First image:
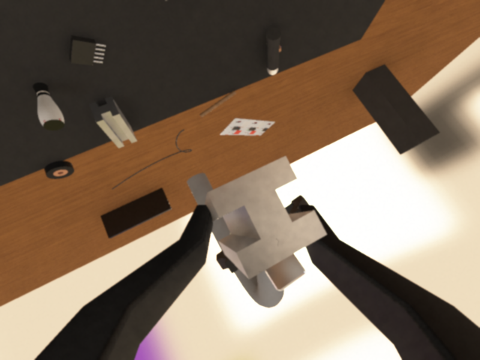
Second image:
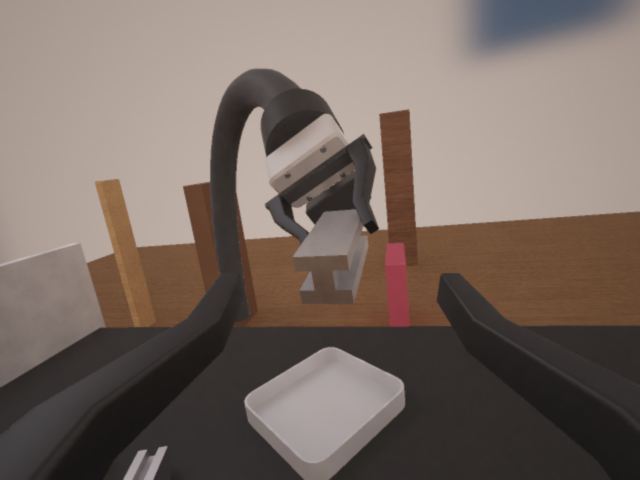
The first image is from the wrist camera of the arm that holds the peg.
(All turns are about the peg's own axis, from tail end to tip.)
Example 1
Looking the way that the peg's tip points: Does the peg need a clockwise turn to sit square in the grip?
Yes
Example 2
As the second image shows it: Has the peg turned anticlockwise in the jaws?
No
